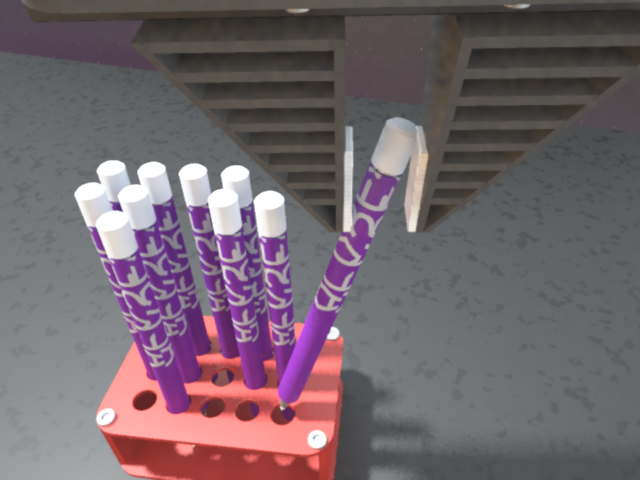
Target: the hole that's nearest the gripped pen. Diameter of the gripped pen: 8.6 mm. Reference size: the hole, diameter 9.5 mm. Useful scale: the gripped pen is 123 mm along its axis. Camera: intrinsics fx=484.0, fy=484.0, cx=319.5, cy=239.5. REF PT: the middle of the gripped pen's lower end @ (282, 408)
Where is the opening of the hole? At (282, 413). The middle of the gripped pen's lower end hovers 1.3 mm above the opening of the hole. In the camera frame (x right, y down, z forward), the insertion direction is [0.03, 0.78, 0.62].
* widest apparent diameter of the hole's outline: 25 px
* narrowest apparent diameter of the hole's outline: 22 px
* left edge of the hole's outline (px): (270, 415)
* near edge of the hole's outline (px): (284, 424)
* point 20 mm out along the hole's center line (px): (278, 382)
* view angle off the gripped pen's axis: 34°
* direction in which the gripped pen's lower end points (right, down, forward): [-0.28, 0.75, 0.60]
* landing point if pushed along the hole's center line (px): (282, 410)
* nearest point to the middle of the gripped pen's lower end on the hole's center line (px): (282, 411)
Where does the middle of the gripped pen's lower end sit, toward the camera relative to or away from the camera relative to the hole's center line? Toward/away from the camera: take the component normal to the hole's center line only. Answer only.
away
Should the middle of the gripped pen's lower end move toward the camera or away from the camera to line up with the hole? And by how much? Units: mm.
toward, 1.3 mm
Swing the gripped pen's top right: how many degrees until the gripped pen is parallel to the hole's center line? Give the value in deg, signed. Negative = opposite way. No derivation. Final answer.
-18
